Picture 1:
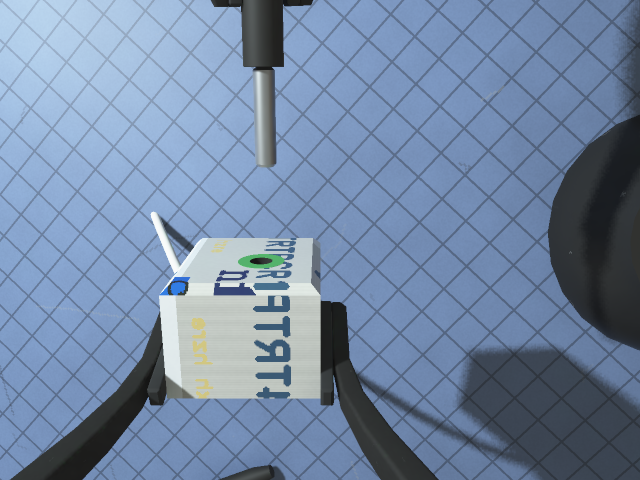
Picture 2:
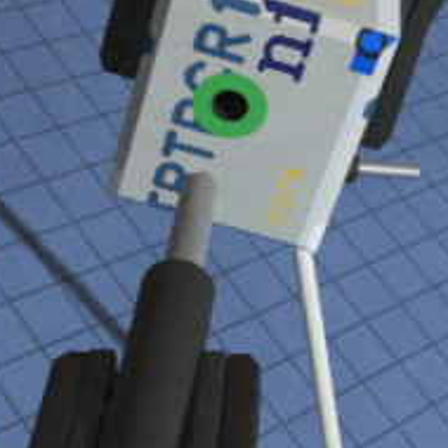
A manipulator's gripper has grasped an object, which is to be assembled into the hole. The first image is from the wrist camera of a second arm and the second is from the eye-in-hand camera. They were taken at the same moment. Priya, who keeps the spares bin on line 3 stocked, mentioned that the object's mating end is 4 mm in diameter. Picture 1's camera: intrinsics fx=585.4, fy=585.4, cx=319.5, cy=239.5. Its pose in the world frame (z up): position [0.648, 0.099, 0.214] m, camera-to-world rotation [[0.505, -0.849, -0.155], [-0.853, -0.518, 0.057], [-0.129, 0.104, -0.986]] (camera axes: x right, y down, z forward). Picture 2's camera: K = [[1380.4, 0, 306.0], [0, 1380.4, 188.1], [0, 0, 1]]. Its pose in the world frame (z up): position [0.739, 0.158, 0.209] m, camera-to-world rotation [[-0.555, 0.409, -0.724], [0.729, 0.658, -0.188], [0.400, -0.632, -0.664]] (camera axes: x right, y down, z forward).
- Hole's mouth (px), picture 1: (261, 261)
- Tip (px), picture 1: (266, 166)
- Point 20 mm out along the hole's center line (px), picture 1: (258, 160)
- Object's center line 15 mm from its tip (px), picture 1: (264, 83)
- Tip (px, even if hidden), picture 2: (200, 185)
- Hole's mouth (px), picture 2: (229, 105)
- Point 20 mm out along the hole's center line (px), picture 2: (210, 200)
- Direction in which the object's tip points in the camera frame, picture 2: [0.06, -0.56, 0.82]
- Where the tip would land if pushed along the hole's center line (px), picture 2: (219, 96)
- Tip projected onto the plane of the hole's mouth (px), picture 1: (268, 262)

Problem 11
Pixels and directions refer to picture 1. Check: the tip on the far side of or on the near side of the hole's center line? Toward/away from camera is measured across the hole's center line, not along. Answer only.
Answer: Near side

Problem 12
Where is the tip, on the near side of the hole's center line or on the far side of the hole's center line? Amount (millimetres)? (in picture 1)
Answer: Near side, 1.0 mm

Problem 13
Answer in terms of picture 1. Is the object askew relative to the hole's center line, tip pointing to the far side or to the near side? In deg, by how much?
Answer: 0.0°

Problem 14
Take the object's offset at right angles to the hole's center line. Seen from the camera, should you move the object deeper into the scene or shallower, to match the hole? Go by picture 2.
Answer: Deeper
